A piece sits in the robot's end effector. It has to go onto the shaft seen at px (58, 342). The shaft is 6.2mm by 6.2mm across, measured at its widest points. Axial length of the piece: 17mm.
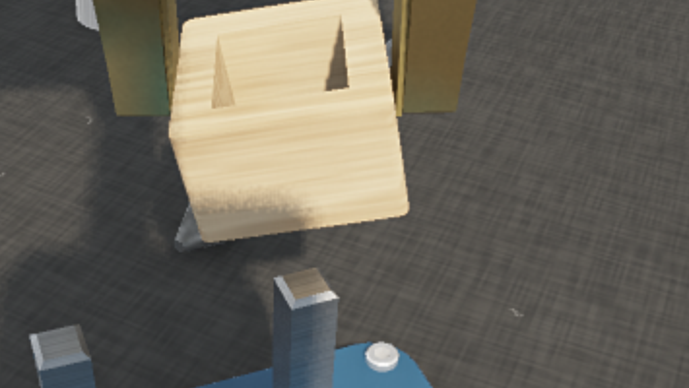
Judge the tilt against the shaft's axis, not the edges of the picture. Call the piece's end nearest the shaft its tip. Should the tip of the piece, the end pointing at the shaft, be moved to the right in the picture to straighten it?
No
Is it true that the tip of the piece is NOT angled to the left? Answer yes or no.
yes
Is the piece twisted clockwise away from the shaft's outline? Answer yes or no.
Yes
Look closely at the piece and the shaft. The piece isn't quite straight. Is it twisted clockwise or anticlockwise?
clockwise
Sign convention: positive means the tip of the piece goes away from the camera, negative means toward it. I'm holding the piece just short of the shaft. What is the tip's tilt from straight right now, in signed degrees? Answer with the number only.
3.0
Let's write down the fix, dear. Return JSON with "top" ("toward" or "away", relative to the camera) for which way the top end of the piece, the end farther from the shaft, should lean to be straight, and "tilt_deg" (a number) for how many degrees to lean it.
{"top": "away", "tilt_deg": 3.0}
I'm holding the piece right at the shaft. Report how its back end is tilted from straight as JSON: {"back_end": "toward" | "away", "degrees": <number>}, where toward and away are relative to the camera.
{"back_end": "toward", "degrees": 3.0}
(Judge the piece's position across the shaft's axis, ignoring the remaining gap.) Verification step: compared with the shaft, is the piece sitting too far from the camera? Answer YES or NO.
YES
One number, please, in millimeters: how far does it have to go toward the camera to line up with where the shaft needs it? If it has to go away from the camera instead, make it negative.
+26.1 mm
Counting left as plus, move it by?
31.9 mm
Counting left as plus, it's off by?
-31.9 mm
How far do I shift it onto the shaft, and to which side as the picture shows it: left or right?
31.9 mm to the left
